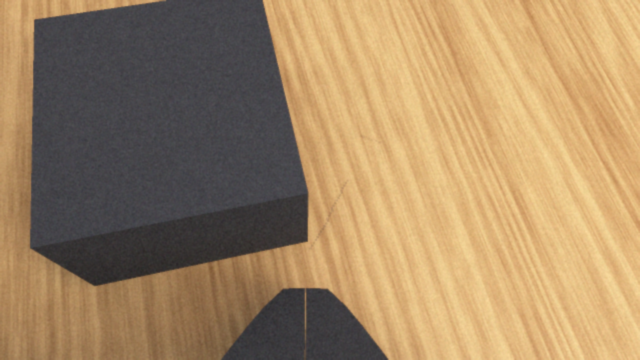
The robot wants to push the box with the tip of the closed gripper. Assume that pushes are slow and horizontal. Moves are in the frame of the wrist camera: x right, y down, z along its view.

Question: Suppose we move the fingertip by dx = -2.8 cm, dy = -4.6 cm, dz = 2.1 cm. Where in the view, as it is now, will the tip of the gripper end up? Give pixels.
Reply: (214, 125)

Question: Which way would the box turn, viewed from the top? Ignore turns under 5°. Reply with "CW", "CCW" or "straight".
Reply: CCW
